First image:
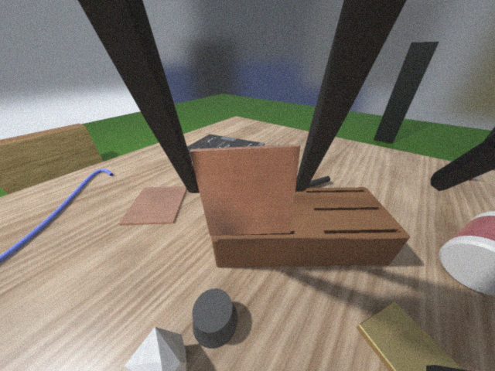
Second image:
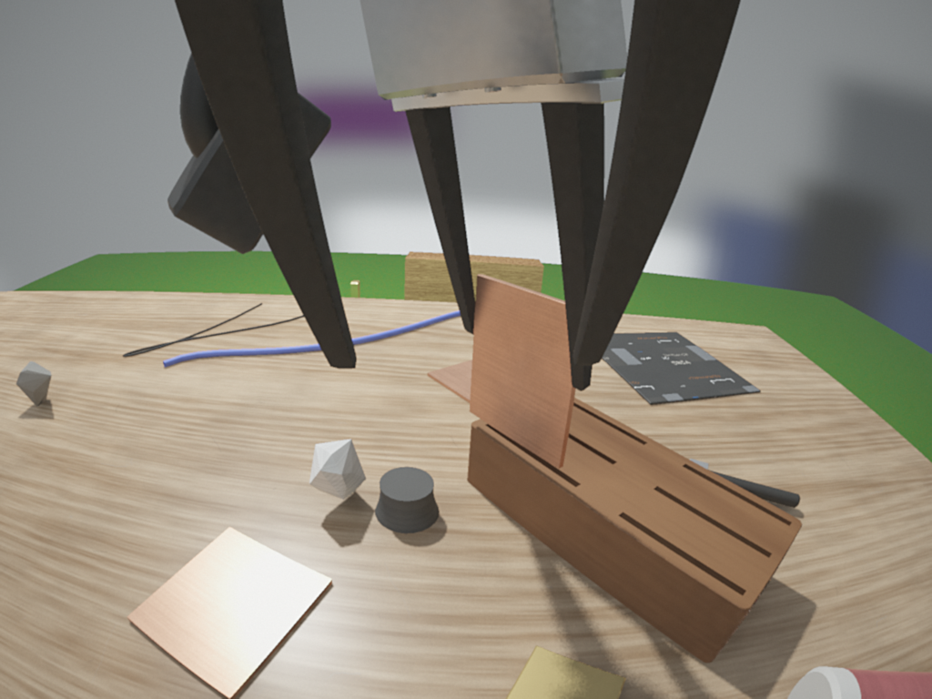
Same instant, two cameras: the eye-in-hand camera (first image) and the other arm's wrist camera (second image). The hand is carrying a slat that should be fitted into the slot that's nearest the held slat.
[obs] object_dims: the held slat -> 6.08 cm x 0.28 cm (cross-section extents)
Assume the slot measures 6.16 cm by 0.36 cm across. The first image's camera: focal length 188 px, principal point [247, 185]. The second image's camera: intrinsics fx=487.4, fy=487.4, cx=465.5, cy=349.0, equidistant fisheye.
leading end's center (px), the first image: [249, 233]
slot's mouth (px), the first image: [257, 233]
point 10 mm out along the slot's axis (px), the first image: [257, 224]
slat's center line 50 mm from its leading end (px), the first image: [246, 177]
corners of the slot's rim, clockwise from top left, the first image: [219, 232], [294, 230], [295, 234], [219, 235]
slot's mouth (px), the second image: [529, 452]
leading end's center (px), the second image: [512, 437]
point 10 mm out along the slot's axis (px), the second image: [532, 435]
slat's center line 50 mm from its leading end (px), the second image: [522, 335]
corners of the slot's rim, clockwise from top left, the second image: [484, 424], [490, 422], [581, 484], [575, 487]
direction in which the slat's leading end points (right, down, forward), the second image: [-0.05, 0.93, 0.36]
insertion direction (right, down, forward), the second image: [-0.06, 0.92, 0.40]
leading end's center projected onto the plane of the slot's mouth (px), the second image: [510, 451]
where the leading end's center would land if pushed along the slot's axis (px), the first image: [249, 239]
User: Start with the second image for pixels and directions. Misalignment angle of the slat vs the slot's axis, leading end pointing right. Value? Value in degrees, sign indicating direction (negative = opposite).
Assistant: 1
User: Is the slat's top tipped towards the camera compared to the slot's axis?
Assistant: no
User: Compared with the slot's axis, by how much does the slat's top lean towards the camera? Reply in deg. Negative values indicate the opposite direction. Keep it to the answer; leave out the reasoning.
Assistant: -2
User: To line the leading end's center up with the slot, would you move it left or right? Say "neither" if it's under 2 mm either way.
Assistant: right
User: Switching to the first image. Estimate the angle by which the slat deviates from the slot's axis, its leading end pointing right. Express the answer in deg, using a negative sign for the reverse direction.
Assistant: 2
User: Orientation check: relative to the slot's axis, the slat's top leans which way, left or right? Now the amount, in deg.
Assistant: left, 2 degrees
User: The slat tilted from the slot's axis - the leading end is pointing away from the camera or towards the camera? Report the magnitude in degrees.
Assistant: towards, 1 degree
